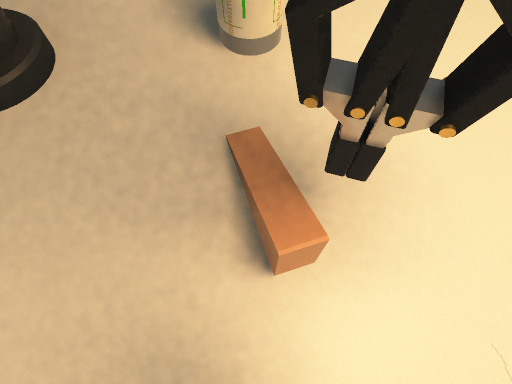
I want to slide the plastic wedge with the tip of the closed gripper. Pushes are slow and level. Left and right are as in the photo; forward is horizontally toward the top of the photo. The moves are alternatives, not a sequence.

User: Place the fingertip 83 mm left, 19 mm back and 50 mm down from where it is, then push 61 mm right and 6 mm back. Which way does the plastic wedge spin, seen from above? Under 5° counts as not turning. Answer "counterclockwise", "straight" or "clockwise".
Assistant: counterclockwise

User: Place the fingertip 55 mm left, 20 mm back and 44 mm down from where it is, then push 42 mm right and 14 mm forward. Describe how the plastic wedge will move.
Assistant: It slides, and turns counterclockwise by about 40° (seen from above).

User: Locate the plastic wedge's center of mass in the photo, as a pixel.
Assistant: (274, 204)

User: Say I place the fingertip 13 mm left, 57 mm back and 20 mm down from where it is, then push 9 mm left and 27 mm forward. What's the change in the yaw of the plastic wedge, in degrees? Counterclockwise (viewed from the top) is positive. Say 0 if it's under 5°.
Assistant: 0

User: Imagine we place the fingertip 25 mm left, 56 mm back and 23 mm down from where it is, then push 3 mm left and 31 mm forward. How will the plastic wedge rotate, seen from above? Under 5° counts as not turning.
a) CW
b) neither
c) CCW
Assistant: b

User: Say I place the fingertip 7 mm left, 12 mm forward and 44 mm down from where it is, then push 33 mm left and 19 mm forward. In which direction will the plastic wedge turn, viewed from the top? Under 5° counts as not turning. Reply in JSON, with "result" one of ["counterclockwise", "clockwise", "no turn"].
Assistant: {"result": "counterclockwise"}

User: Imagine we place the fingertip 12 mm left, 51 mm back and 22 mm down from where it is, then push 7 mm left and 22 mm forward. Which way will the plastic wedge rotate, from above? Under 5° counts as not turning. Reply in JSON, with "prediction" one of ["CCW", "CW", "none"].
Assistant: {"prediction": "none"}
